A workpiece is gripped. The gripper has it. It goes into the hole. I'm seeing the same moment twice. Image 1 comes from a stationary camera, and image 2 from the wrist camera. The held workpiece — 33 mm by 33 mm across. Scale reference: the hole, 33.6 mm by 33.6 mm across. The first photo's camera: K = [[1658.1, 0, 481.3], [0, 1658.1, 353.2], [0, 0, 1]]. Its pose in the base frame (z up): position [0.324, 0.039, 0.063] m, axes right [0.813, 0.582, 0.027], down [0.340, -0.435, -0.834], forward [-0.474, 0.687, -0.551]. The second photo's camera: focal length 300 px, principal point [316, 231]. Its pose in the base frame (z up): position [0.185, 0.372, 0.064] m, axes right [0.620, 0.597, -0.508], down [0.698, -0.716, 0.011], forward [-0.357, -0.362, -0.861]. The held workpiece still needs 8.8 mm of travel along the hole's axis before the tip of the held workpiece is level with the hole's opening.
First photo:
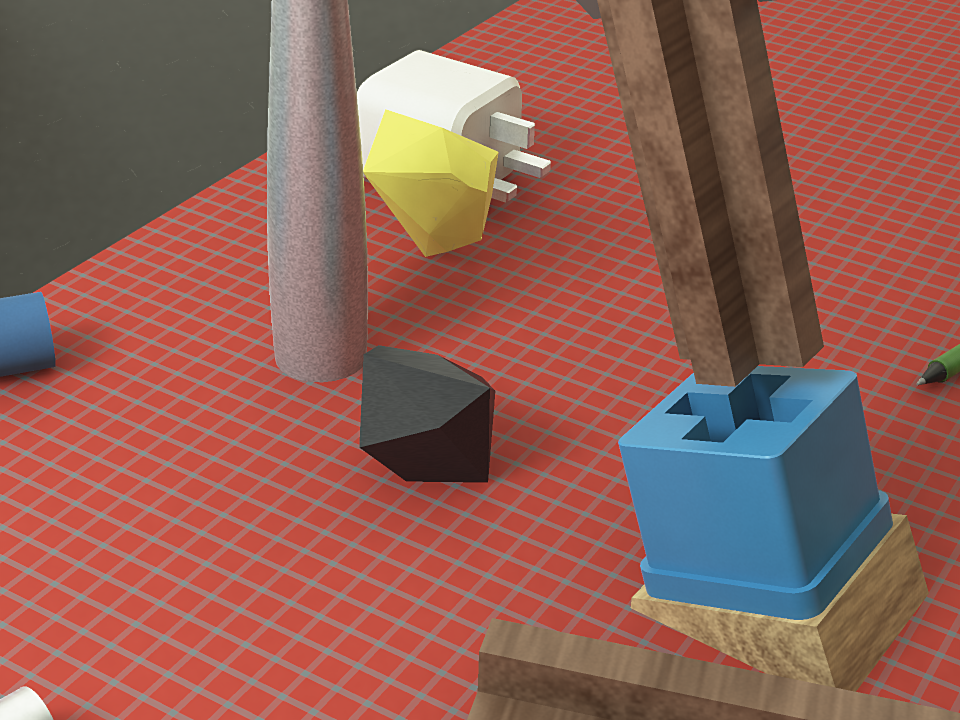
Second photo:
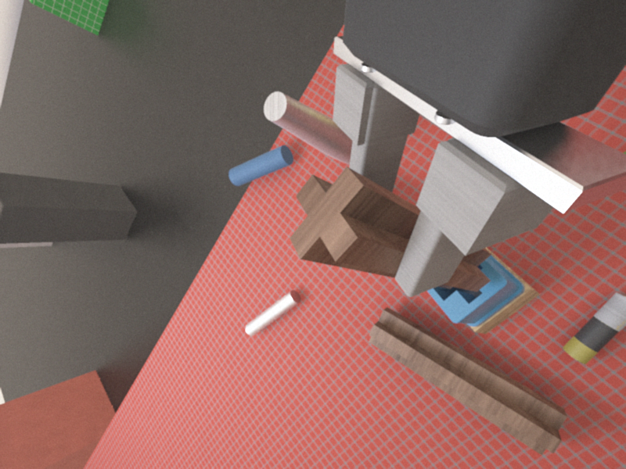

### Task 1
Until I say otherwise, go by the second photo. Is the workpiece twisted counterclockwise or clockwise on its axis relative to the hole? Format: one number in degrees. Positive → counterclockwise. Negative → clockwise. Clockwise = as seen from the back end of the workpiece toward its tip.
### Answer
-1
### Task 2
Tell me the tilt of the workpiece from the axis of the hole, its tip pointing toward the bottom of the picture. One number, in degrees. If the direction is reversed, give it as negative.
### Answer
-1
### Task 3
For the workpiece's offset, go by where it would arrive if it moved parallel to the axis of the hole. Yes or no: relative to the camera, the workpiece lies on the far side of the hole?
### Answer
No
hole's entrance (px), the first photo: [737, 406]
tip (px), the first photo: [750, 352]
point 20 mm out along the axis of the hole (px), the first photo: [720, 328]
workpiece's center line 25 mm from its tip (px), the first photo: [730, 255]
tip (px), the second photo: [464, 266]
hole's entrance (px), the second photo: [457, 278]
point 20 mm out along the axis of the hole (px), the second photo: [445, 275]
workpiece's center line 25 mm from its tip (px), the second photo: [449, 260]
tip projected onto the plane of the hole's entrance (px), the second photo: [469, 267]
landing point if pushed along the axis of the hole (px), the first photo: [757, 386]
